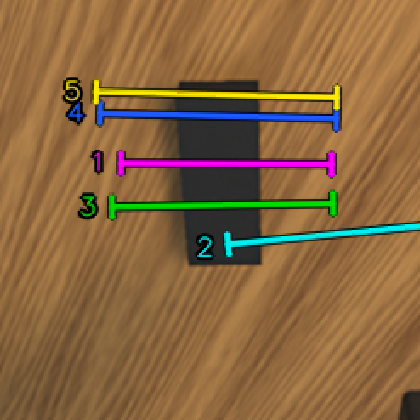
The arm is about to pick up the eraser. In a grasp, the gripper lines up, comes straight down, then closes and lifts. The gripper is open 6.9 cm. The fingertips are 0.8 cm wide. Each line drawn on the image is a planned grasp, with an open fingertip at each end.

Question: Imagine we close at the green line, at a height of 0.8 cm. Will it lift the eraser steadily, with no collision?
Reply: Yes
